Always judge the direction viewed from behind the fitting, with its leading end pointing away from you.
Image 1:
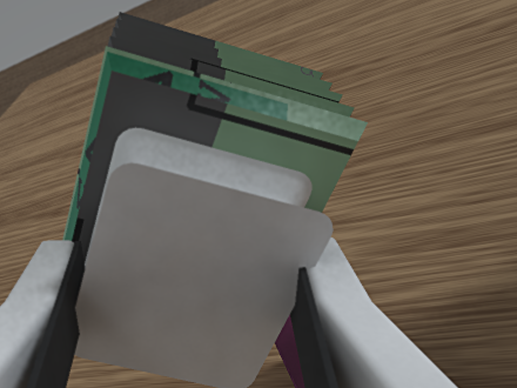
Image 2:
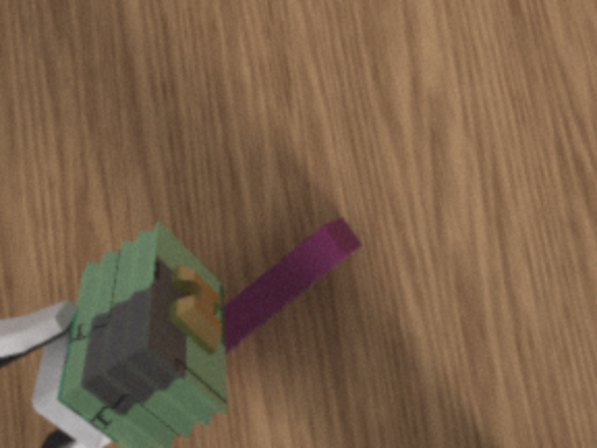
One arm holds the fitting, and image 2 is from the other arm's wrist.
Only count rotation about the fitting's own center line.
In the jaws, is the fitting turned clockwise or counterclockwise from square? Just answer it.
Clockwise
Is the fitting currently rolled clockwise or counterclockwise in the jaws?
Clockwise
